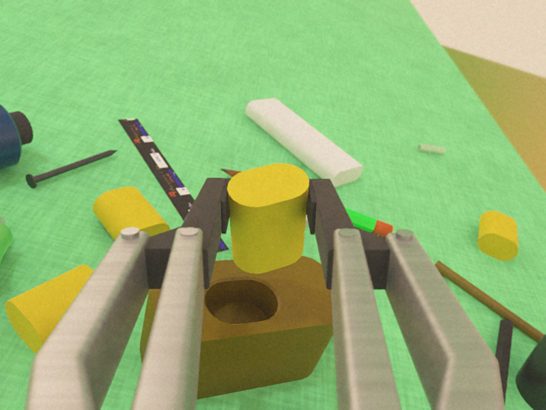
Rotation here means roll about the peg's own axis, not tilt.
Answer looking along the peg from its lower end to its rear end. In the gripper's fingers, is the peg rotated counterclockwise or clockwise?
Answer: Clockwise

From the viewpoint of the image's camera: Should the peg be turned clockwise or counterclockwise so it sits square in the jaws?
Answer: Clockwise

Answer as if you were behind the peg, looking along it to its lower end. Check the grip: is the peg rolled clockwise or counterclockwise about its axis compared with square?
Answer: Counterclockwise

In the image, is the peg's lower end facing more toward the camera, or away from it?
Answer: Away

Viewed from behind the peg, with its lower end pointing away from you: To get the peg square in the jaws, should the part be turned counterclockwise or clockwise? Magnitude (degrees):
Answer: Clockwise, 21.9°
